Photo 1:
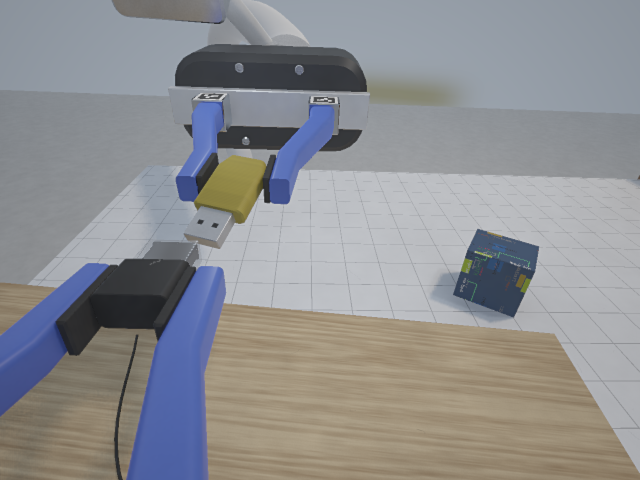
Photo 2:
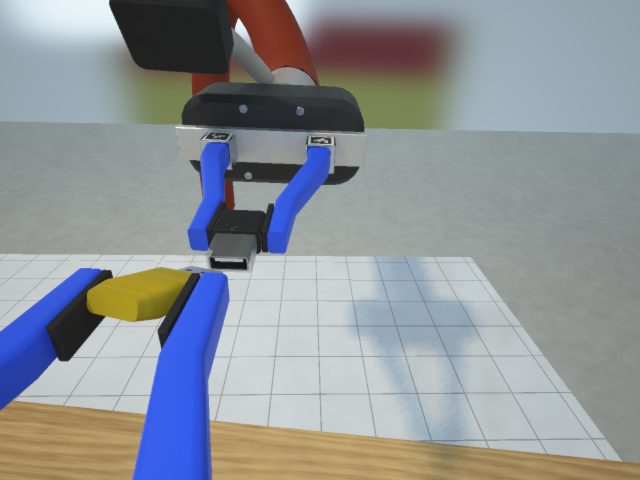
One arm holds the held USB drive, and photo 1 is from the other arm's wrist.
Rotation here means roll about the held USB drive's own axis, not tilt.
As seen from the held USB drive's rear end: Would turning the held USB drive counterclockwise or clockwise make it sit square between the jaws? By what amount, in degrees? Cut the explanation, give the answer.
Counterclockwise, 4°
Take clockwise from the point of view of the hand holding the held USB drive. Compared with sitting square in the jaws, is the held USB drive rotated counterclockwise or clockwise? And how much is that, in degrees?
Clockwise, 4°
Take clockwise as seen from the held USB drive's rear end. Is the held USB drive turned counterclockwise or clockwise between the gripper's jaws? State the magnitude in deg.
Clockwise, 4°
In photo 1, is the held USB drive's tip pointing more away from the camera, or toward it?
Toward
